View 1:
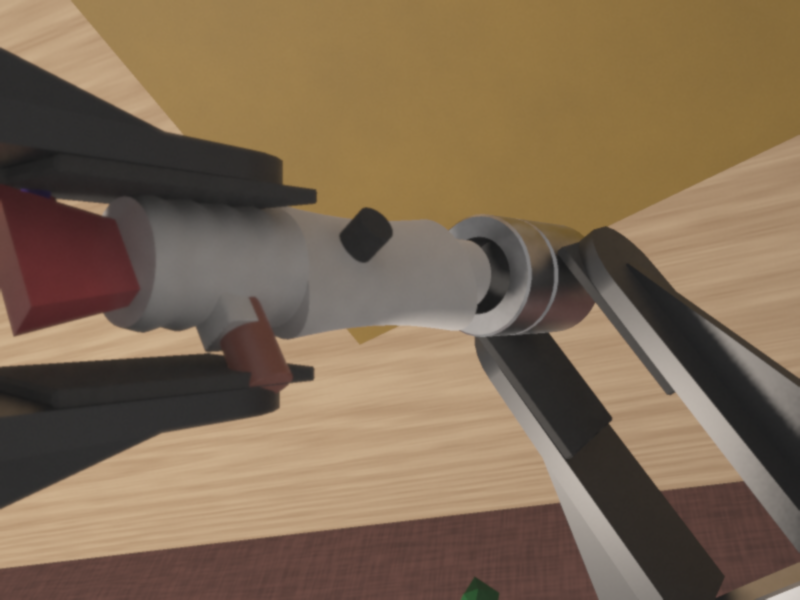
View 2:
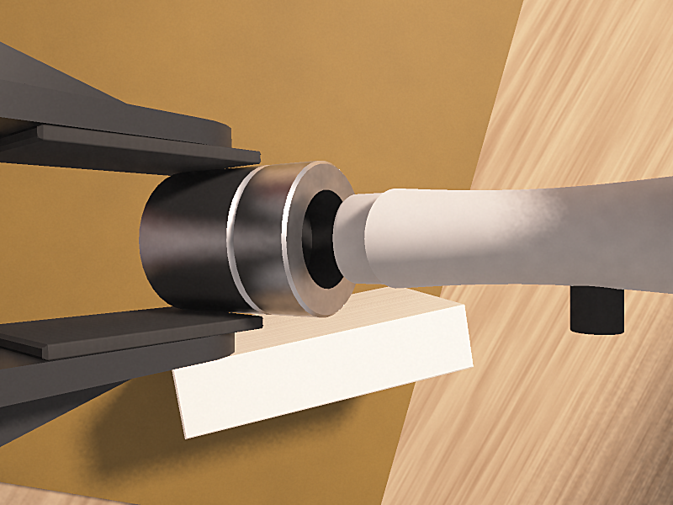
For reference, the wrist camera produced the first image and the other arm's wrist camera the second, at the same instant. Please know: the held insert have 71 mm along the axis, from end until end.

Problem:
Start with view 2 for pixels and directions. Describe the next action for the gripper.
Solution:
It's lined up and straight, so push it straight in.

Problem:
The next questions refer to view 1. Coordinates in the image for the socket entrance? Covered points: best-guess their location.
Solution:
[477, 275]

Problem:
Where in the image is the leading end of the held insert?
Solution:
[463, 275]

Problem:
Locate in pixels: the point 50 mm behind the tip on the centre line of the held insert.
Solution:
[197, 265]

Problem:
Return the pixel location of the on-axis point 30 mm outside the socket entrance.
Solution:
[348, 270]

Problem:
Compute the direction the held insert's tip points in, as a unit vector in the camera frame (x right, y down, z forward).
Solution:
[0.67, 0.00, 0.74]

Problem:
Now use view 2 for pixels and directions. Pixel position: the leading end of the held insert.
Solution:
[353, 239]

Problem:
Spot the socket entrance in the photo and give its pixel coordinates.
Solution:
[328, 239]

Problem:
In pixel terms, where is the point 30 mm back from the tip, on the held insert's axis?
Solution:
[605, 235]

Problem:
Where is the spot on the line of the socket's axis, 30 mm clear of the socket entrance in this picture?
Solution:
[568, 236]

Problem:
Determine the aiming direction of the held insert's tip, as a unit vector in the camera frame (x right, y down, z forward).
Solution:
[-0.87, 0.00, 0.49]

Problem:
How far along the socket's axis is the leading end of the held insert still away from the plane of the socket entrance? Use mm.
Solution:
4 mm

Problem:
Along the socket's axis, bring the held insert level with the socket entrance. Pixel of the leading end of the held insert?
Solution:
[328, 239]

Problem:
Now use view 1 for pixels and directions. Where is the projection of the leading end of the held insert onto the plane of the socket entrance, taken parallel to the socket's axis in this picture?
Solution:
[477, 275]
